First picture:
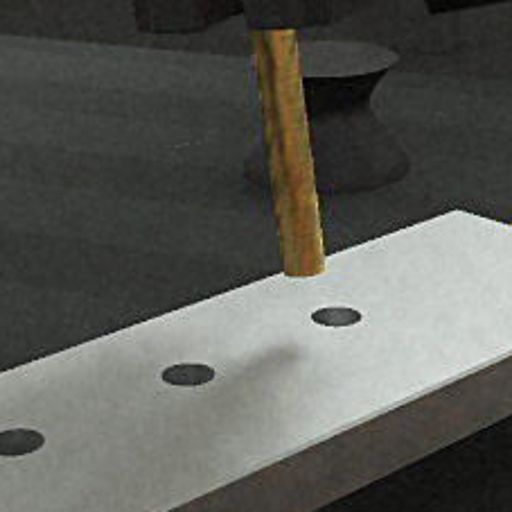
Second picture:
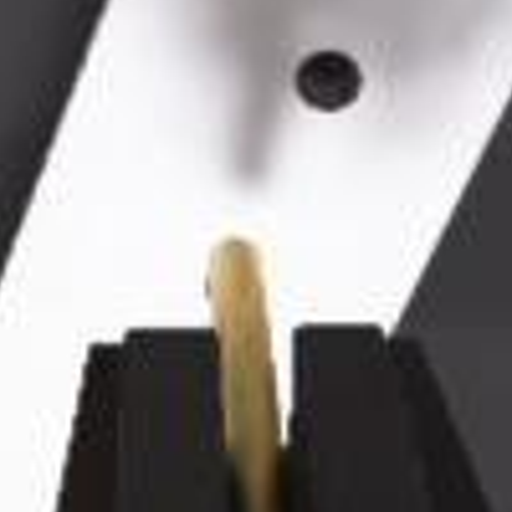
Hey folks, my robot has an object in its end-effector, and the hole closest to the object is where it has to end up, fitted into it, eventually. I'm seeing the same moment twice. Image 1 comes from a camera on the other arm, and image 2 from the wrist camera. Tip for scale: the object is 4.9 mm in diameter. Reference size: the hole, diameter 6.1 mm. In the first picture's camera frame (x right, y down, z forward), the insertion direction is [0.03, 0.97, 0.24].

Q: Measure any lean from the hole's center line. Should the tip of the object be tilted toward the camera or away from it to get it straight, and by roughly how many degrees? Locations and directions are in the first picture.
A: Away from the camera, 2°
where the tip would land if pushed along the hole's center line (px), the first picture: (305, 339)
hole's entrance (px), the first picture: (336, 316)
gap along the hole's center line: 8.4 mm
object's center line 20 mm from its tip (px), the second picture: (245, 381)
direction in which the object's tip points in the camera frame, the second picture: [0.00, -0.38, 0.93]
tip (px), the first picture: (304, 270)
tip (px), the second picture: (234, 260)
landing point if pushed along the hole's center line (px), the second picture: (240, 218)

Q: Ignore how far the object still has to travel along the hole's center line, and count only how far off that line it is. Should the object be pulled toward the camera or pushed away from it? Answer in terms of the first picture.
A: pushed
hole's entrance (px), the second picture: (234, 288)
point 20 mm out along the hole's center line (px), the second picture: (218, 403)

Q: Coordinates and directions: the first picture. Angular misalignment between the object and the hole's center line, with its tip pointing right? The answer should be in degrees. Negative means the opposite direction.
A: 6

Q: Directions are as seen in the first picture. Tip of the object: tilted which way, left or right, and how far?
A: 6° to the right
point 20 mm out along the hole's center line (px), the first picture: (333, 155)
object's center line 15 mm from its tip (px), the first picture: (287, 143)

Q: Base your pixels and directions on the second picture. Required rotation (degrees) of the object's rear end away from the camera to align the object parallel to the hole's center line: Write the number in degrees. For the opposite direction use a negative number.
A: 1
